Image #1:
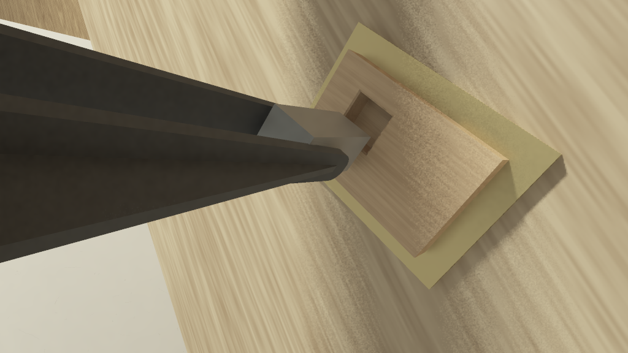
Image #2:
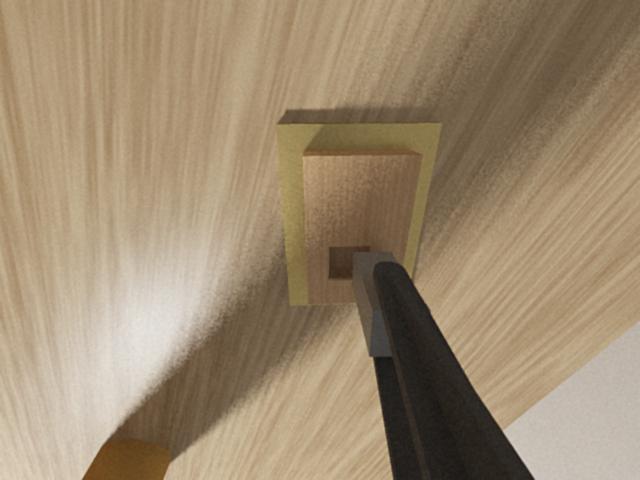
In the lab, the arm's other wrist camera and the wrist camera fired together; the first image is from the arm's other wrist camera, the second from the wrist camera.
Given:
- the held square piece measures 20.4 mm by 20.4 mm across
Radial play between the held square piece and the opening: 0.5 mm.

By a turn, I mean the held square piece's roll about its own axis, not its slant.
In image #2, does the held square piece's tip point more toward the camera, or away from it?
away
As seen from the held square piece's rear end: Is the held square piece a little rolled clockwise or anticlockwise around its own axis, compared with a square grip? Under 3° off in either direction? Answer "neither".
neither
